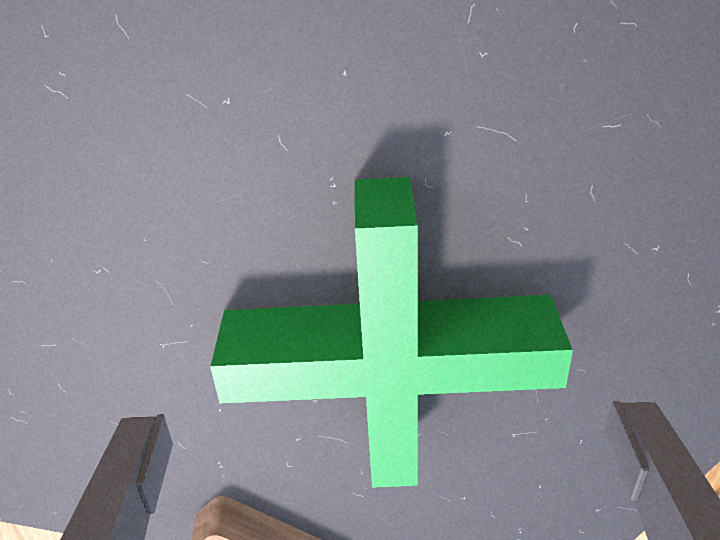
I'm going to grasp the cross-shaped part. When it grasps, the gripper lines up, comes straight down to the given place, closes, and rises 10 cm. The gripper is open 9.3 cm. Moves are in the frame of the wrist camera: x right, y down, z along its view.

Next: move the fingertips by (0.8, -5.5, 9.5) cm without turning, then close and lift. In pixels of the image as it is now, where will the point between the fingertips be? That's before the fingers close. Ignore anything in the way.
(398, 207)

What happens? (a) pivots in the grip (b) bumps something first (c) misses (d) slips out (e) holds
e

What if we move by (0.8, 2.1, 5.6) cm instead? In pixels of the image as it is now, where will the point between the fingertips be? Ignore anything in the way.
(406, 449)

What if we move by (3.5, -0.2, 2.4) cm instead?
(524, 390)

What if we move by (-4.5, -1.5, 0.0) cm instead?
(174, 351)

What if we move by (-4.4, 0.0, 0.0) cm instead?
(179, 422)
